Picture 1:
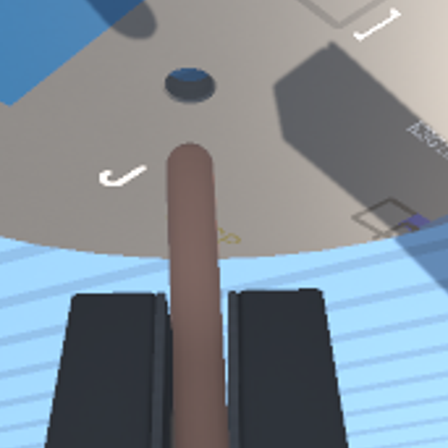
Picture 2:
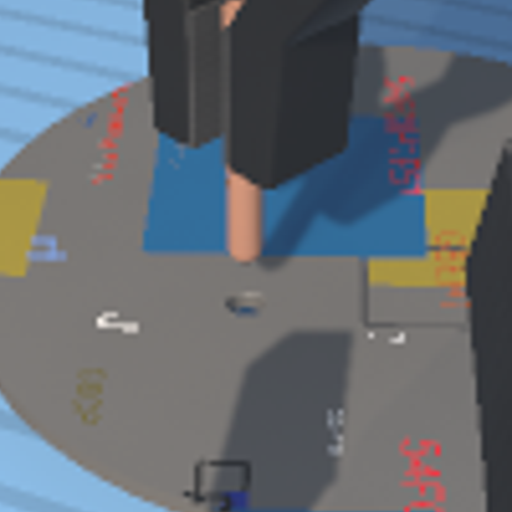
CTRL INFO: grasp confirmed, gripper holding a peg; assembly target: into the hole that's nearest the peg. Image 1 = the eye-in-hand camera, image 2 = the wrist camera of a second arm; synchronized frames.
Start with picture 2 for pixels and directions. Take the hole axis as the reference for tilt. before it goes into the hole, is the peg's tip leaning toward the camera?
no

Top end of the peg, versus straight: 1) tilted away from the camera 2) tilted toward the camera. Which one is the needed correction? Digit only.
1

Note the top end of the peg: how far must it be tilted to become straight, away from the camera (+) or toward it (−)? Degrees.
4°
